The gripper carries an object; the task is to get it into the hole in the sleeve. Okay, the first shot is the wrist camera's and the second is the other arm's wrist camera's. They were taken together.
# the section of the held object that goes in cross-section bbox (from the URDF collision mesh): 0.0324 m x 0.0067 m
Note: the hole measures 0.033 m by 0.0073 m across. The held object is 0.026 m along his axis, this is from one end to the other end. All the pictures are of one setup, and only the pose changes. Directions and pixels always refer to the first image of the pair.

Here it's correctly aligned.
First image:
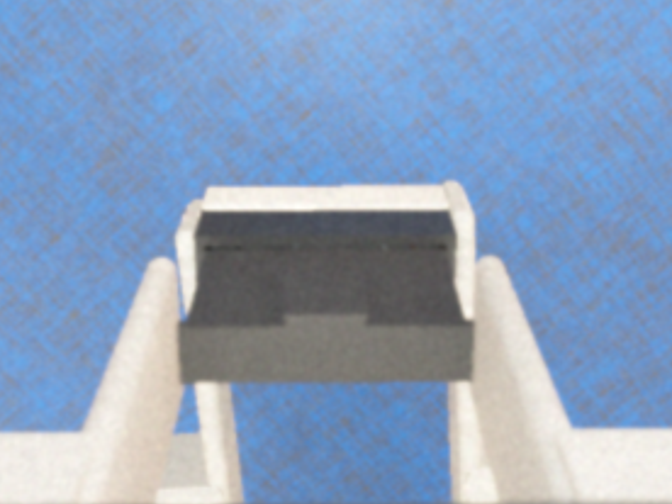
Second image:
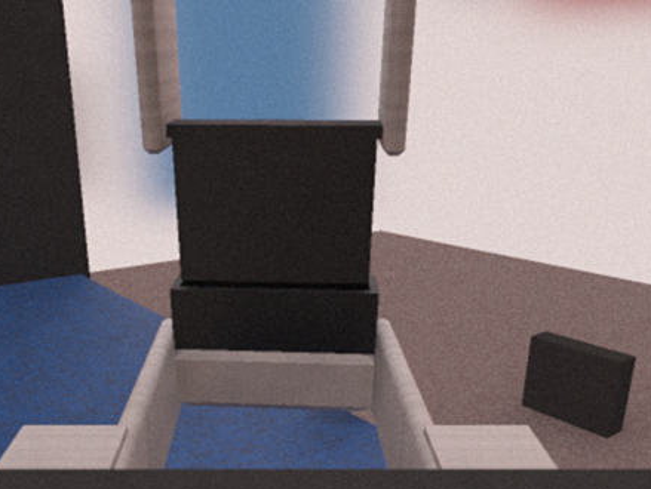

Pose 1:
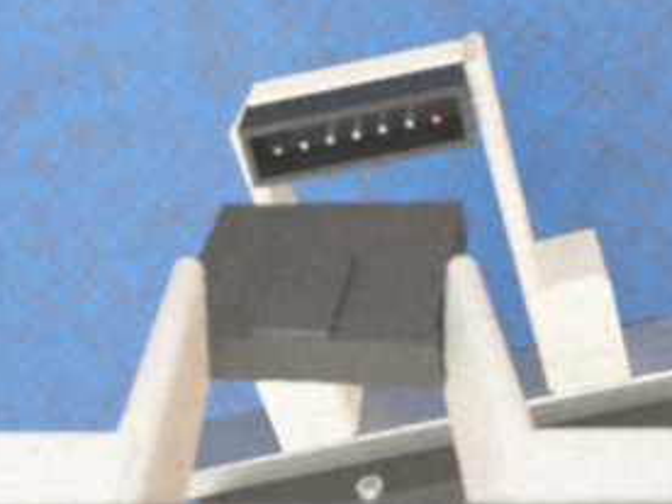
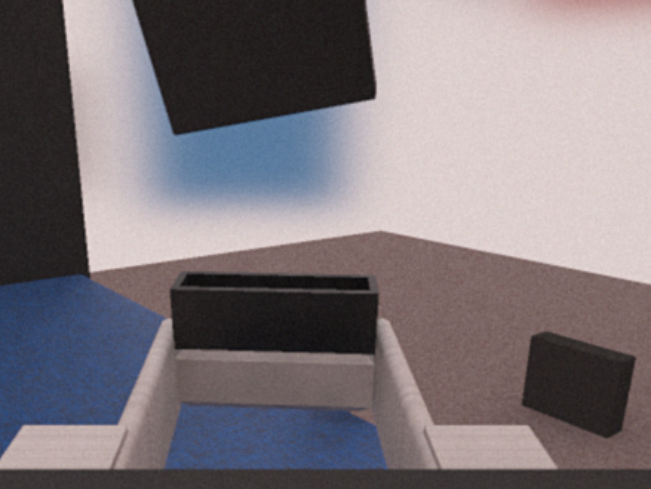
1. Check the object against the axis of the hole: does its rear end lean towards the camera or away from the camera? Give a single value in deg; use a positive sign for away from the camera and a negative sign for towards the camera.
14.7

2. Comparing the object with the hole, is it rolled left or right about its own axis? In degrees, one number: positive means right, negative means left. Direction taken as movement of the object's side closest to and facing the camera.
5.0

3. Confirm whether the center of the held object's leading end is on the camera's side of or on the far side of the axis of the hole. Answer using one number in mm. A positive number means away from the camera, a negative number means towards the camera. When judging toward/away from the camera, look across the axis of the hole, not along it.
0.2

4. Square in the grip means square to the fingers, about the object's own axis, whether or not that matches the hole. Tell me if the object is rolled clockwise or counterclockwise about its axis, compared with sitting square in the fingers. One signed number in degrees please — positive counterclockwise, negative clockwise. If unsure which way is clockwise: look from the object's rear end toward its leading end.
10.8

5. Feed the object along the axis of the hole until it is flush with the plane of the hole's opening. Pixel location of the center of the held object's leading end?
(355, 139)

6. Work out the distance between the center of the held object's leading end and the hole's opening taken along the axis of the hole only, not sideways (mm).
28.4 mm

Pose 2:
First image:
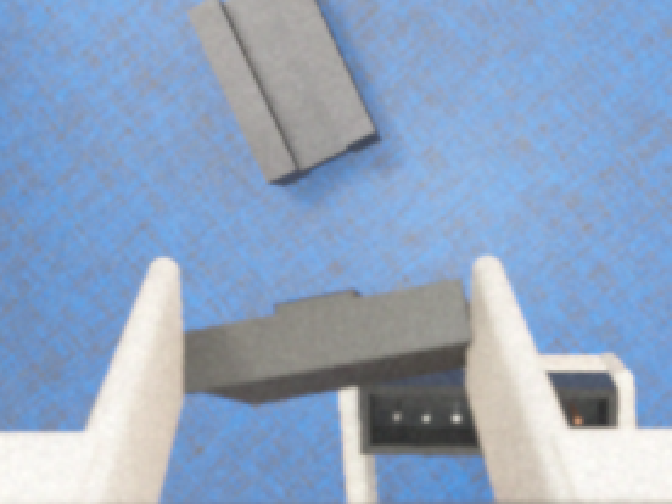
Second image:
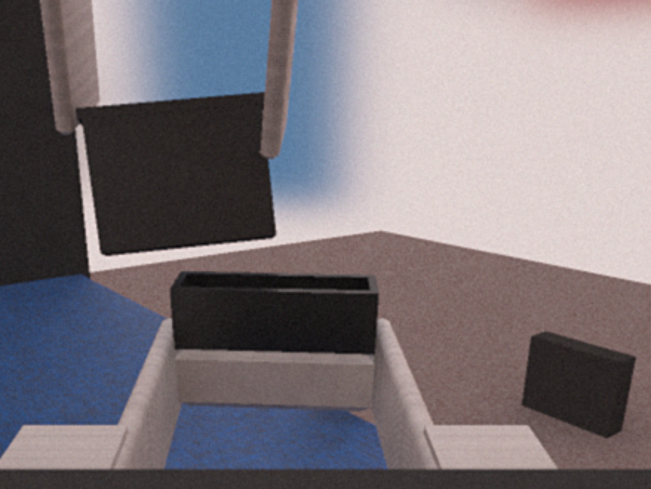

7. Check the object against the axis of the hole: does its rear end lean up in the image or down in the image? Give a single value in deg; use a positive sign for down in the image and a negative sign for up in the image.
-17.9

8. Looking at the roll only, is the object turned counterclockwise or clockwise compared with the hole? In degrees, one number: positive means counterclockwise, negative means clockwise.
11.3

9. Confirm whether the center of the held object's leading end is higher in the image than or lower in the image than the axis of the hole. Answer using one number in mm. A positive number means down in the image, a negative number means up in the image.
-9.0

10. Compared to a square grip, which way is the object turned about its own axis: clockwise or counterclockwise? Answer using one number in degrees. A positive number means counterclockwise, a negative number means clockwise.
8.4

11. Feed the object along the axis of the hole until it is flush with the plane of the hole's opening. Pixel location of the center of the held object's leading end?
(366, 356)

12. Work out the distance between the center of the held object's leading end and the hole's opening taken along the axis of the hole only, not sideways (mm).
3.4 mm

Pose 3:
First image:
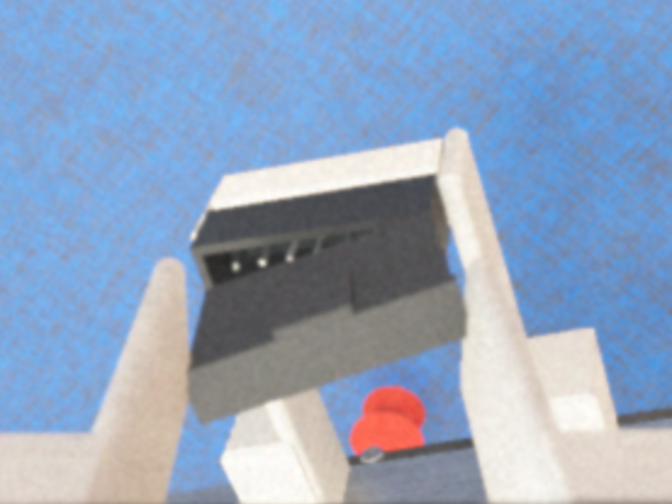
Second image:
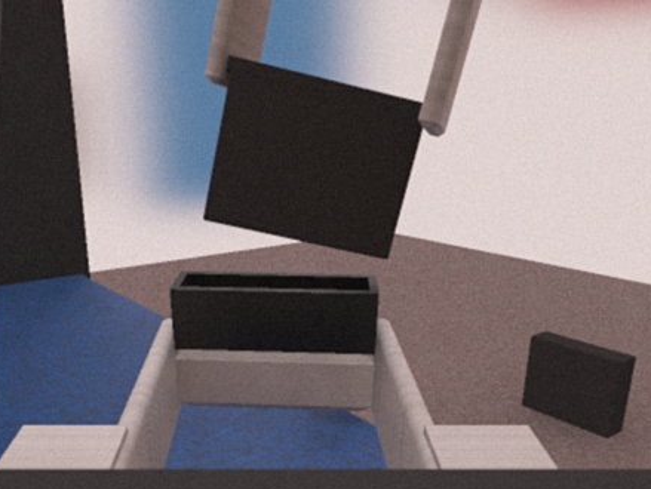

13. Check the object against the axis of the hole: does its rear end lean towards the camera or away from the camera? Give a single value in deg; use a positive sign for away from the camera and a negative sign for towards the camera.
-13.9

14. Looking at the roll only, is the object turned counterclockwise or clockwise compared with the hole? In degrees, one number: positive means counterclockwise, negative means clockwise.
5.9

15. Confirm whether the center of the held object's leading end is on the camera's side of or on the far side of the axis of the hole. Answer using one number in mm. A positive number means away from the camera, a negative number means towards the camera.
-3.5

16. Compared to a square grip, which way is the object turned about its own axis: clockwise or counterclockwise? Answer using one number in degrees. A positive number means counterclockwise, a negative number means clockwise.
20.0

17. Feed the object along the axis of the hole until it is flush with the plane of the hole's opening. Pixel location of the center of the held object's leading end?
(333, 243)

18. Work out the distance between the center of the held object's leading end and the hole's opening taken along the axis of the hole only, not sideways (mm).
7.4 mm
